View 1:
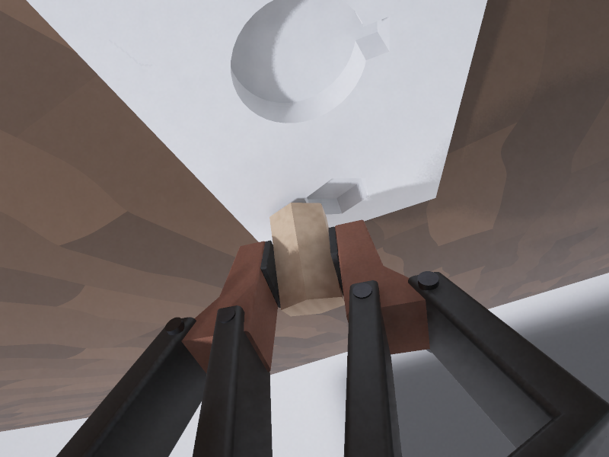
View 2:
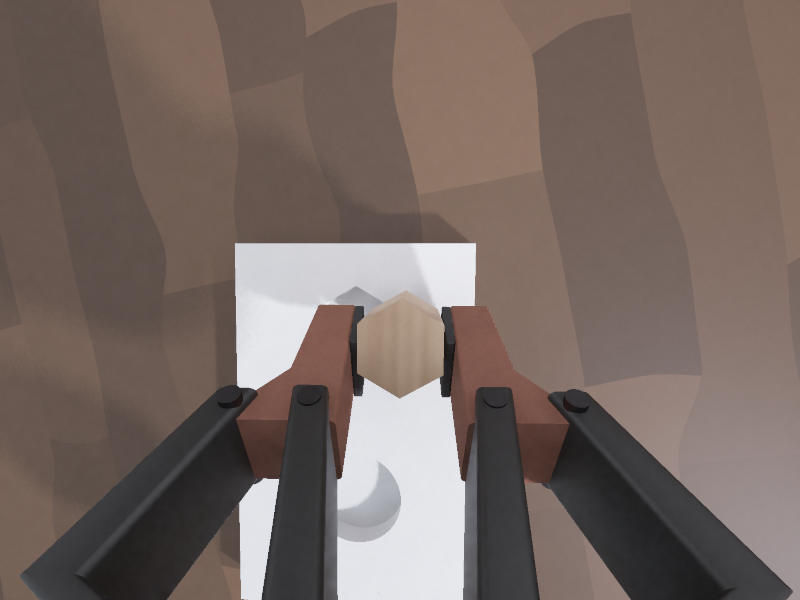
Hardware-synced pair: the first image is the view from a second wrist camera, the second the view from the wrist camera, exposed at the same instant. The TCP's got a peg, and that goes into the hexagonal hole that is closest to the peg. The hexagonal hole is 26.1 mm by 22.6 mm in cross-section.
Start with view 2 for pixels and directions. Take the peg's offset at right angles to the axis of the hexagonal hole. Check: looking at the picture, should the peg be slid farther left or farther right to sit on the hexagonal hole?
Farther left

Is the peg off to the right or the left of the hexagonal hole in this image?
The right

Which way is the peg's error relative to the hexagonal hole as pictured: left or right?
Right

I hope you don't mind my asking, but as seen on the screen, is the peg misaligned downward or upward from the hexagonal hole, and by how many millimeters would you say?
Upward, 1 mm

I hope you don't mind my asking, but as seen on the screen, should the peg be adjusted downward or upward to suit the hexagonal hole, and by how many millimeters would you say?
Downward, 1 mm

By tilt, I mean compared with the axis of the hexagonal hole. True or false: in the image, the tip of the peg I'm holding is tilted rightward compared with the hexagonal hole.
False

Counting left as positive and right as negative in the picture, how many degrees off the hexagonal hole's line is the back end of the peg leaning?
-4°

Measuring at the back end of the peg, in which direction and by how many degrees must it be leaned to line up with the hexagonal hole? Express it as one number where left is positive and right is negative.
+4°
